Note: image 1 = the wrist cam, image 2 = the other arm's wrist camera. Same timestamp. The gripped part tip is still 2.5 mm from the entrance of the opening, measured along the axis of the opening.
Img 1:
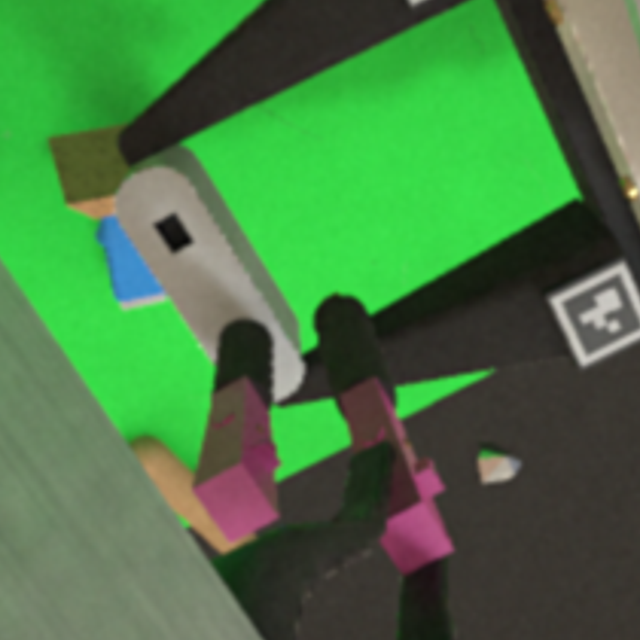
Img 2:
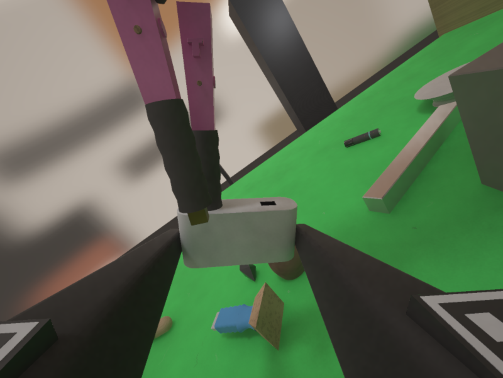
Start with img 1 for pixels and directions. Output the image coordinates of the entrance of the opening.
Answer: [173, 233]
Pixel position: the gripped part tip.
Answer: [336, 305]
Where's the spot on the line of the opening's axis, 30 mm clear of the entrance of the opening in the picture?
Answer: [158, 280]
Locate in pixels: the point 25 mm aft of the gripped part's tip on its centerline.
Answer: [357, 371]
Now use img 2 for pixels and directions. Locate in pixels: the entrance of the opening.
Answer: [268, 203]
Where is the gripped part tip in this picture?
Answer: [200, 221]
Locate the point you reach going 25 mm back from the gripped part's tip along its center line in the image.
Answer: [176, 142]
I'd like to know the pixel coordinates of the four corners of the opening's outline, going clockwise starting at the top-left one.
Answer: [260, 201], [274, 201], [276, 205], [261, 205]
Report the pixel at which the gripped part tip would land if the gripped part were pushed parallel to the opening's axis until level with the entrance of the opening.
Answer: [201, 228]
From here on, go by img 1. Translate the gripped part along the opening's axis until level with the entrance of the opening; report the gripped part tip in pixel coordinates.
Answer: [335, 301]
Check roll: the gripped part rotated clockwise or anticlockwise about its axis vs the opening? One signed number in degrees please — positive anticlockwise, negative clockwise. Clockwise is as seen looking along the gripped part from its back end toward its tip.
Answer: -1
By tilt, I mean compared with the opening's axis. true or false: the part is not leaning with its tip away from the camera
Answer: true
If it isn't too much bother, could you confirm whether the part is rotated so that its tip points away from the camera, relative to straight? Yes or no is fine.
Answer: No
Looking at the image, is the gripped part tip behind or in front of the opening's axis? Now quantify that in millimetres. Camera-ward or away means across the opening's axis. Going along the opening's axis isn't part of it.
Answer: 10.7 mm behind
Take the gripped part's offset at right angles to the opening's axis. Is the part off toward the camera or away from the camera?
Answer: away from the camera
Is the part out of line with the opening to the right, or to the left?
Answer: right
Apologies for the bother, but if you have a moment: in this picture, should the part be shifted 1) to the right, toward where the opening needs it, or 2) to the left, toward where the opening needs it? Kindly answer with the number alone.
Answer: 2
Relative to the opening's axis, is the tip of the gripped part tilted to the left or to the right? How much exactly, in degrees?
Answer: 6° left
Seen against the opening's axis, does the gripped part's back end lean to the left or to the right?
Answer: right
